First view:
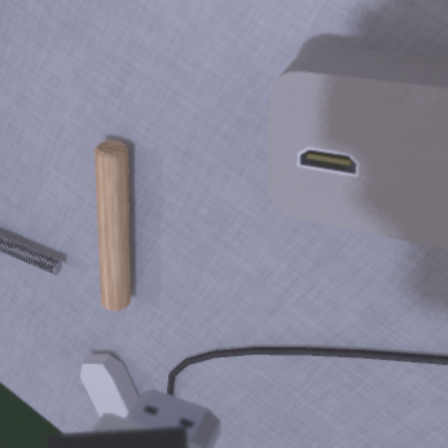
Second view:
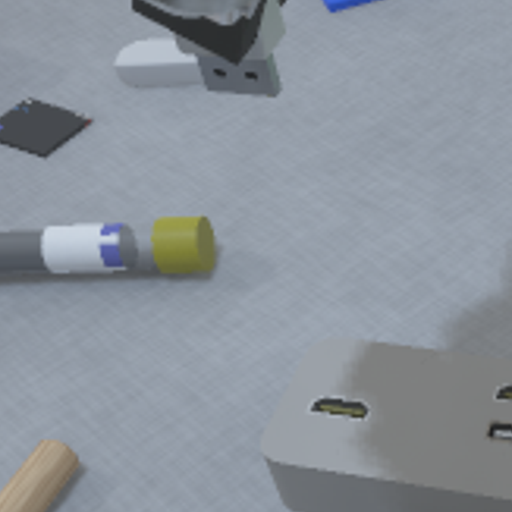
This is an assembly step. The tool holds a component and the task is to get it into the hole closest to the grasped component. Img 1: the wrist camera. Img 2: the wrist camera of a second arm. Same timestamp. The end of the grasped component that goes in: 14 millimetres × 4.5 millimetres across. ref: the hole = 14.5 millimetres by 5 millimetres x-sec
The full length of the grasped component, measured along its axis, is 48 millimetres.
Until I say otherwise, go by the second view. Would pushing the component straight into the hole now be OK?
Yes. It's lined up and straight, so guide it straight in.
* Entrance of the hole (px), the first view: (327, 161)
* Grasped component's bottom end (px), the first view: (181, 407)
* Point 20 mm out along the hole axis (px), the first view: (304, 199)
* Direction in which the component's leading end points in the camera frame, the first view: [0.47, -0.45, 0.76]
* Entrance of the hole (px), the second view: (340, 407)
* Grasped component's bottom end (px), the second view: (246, 88)
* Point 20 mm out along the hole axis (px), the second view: (323, 350)
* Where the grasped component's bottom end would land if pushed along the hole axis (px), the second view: (340, 407)
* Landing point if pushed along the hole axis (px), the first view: (327, 161)
